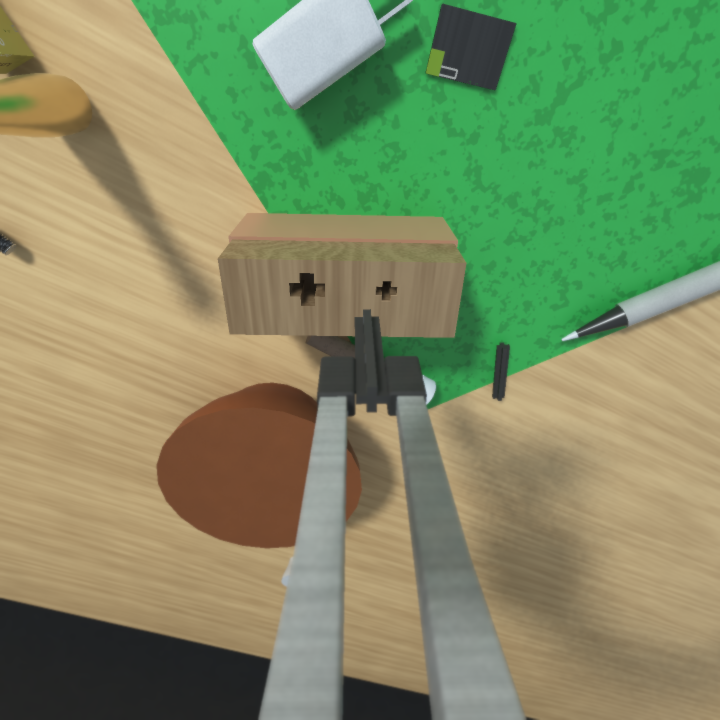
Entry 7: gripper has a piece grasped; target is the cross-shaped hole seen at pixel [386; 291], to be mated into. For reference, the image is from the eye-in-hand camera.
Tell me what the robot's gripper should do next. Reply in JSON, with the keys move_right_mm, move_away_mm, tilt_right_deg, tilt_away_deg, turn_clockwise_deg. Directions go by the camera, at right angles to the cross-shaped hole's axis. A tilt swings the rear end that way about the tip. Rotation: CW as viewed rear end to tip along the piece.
{"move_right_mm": 7.9, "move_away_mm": 11.5, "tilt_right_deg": 0, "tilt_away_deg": -1, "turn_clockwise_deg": 1}
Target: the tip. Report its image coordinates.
(366,320)
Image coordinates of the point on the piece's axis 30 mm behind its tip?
(370,377)
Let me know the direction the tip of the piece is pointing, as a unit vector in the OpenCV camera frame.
[-0.02, -0.55, 0.84]
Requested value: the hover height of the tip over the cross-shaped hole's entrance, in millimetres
45.3 mm
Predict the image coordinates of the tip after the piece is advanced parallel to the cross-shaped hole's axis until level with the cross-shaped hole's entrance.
(363,266)
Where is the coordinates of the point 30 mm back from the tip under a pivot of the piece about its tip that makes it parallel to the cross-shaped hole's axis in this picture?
(369,376)
